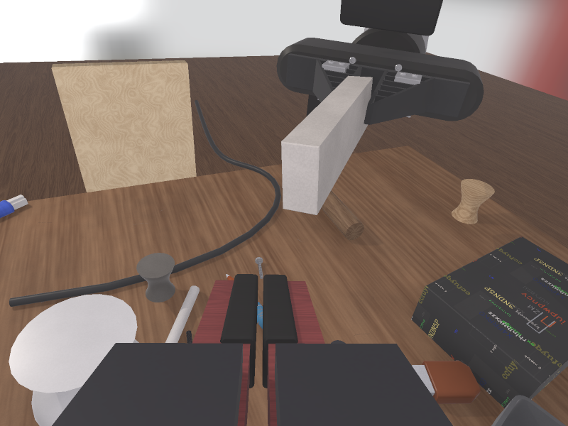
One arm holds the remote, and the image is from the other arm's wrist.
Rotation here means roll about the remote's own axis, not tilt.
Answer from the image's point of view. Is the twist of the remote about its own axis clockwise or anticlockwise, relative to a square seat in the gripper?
anticlockwise
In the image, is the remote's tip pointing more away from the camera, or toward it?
toward
